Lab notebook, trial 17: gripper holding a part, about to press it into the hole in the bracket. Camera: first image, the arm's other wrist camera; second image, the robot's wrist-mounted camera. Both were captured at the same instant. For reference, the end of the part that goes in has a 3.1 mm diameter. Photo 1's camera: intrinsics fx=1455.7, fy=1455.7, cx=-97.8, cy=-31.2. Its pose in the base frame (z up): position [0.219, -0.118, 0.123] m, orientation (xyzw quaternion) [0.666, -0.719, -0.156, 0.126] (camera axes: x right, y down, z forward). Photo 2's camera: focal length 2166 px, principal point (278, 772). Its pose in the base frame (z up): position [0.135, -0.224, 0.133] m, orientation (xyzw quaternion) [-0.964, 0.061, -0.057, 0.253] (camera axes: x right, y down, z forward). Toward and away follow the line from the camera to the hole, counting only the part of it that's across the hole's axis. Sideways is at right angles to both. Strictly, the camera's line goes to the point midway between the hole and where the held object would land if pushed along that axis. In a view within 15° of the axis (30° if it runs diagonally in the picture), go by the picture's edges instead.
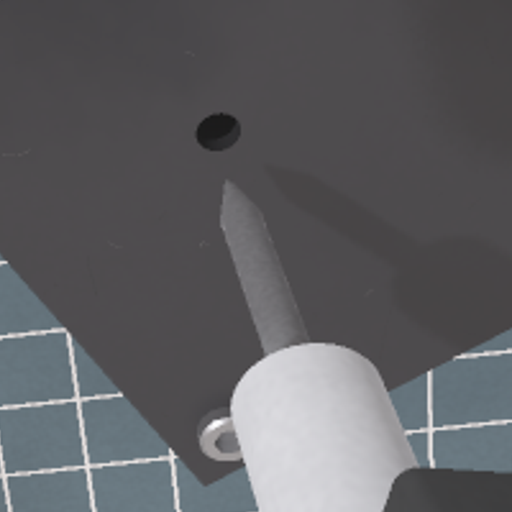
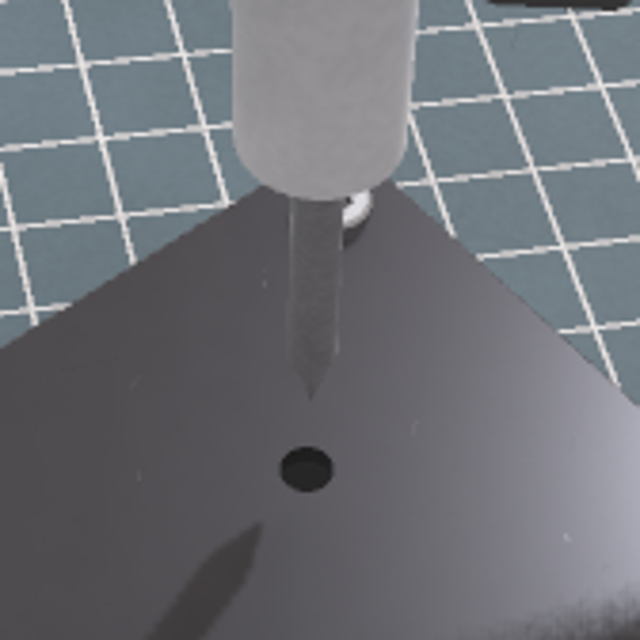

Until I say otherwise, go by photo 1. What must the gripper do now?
Move the part 0.7 mm right. Then slide it straight in.
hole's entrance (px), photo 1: (218, 132)
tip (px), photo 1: (227, 181)
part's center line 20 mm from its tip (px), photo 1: (292, 362)
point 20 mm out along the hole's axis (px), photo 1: (280, 291)
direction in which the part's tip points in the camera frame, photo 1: [-0.01, -0.46, 0.89]
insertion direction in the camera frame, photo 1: [-0.02, -0.45, 0.89]
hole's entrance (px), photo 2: (306, 469)
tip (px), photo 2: (310, 396)
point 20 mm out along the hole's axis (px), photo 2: (316, 274)
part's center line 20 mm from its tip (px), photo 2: (318, 179)
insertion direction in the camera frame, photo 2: [-0.02, 0.45, 0.89]
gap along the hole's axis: 7.0 mm
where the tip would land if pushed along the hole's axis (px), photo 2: (307, 459)
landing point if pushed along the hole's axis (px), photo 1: (208, 131)
